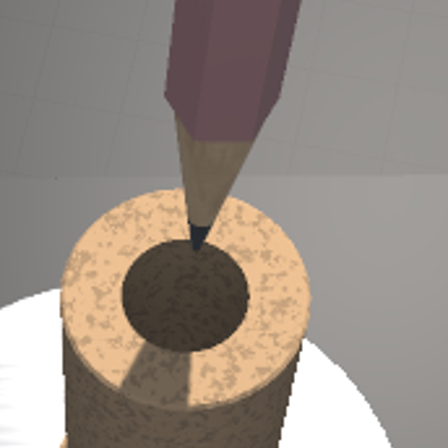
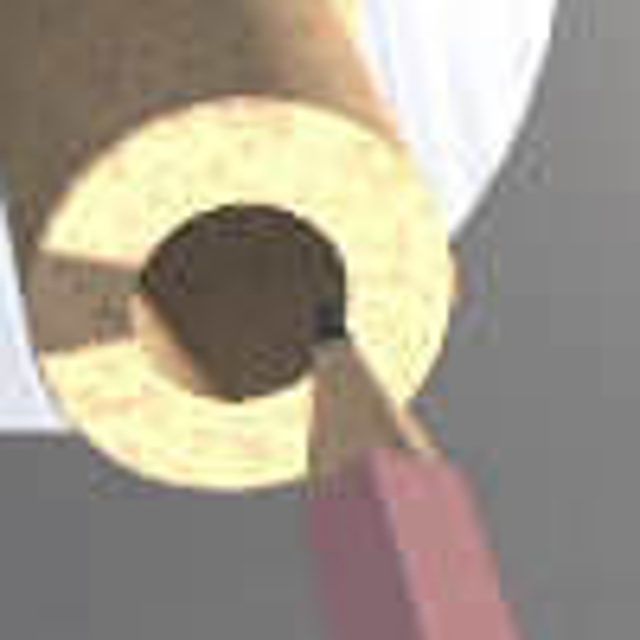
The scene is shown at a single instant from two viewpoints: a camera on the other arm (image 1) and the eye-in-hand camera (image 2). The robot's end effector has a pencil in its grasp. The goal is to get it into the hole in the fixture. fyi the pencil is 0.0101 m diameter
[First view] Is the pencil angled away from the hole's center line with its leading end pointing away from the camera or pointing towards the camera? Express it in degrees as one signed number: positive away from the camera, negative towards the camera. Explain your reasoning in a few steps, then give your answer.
If it were straight, the pencil would be seen about 34° from end-on
It's seen about 32° from end-on
Its back end leans 34 - 32 = 2° towards the camera, so its leading end points away from the camera
Final answer: +2
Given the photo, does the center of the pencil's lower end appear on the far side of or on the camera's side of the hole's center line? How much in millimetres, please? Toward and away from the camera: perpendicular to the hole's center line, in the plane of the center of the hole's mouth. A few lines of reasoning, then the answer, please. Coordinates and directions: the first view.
The first view: leading end at (196, 246), hole at (185, 295)
The second view: leading end at (324, 312), hole at (241, 304)
Let g be the gap along the axis, d the offset away from the first view's camera, and s the offset to the right in the first view
s ≈ 0.7 mm
In the first view it looks 4.8 mm out along the axis: 0.54 g + 0.84 d = 4.8
In the second view it looks 4.6 mm across the axis (right is positive): 0.98 d - 0.18 s = 4.6
Solving: g = 1.4 mm, d = 4.8 mm
Final answer: far side, 4.8 mm
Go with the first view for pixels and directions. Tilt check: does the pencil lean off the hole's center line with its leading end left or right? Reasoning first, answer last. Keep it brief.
Leading end at (196, 246)
30 mm back along its center line: (230, 48)
If it were straight, that would be at (217, 35)
The difference has a component of 13.9 px right
At about 11.95 px/mm, that's 13.9 / 11.95 = 1.2 mm
Its back end leans asin(1.2 / 30) = 2° that way, so its leading end points left
Final answer: left
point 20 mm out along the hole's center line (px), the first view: (196, 171)
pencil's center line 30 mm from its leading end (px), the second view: (404, 593)
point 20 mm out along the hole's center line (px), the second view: (295, 465)
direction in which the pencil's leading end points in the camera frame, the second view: [-0.10, -0.55, 0.83]
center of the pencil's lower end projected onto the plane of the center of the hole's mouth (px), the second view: (320, 300)
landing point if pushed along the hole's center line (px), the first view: (195, 255)
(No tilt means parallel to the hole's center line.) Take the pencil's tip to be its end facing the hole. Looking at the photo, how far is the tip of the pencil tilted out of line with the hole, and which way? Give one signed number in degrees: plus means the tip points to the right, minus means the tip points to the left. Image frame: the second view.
3°
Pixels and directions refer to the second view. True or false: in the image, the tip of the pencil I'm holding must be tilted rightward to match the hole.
False
